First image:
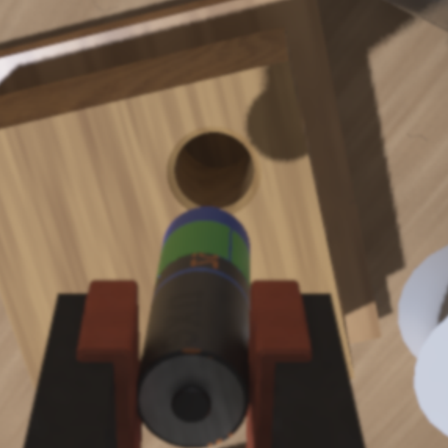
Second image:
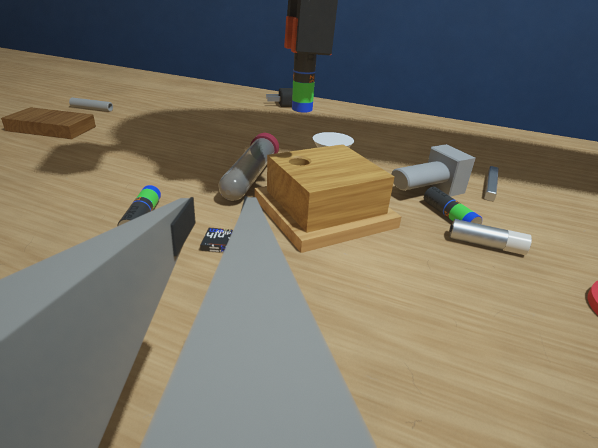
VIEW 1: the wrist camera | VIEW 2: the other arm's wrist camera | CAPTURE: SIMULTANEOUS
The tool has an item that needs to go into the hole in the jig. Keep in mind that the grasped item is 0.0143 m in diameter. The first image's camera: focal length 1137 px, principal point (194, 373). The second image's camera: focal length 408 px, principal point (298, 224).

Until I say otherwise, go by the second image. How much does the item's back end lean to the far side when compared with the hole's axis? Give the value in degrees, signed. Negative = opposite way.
0
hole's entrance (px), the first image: (213, 173)
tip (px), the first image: (206, 247)
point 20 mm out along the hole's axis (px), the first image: (210, 209)
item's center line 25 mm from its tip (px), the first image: (200, 314)
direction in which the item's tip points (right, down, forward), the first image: [0.05, -0.48, 0.88]
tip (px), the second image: (302, 109)
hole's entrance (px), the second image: (299, 160)
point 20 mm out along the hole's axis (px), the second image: (300, 134)
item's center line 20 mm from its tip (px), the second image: (303, 79)
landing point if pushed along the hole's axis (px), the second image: (299, 160)
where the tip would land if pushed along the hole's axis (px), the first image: (213, 173)
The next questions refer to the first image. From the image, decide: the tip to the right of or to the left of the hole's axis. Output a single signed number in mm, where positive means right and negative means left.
0.0
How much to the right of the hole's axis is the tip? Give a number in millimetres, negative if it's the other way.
0.0
